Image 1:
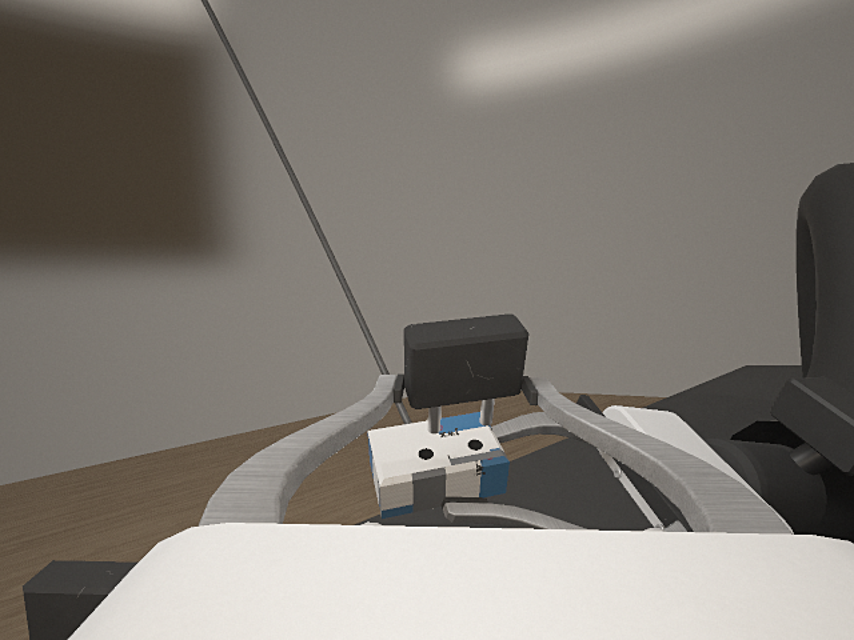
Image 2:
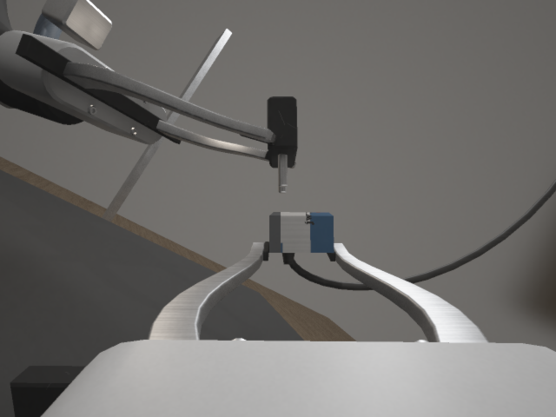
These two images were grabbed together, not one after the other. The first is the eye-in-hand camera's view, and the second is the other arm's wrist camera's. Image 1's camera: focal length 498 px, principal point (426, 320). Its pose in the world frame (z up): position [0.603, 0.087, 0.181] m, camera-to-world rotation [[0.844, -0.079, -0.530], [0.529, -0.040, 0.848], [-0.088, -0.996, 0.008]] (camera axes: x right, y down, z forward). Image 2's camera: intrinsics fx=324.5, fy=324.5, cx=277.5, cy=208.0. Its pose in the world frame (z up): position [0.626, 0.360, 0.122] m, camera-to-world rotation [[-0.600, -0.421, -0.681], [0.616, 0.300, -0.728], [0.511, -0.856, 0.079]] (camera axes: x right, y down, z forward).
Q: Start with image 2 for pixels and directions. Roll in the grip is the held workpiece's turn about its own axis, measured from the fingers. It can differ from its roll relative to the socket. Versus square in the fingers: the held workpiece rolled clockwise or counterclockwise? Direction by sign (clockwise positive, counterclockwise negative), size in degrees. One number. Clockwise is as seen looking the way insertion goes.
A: -14
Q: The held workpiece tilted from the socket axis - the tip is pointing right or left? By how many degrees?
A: right, 1°
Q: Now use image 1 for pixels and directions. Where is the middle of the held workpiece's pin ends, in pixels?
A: (460, 426)
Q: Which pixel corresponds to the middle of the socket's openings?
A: (450, 449)
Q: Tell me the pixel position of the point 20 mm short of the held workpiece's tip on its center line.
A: (463, 381)
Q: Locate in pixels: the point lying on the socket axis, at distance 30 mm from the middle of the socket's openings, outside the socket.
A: (453, 384)
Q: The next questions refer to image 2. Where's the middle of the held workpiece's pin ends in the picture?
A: (282, 189)
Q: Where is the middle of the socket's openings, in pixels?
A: (288, 215)
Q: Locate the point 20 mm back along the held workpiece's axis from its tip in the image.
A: (282, 151)
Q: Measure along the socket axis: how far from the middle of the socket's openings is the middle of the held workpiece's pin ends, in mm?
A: 13.0 mm
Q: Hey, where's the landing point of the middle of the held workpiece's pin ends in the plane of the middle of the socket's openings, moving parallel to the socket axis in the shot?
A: (282, 215)
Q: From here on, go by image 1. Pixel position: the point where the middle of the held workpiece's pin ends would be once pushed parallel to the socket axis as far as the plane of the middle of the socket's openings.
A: (458, 453)
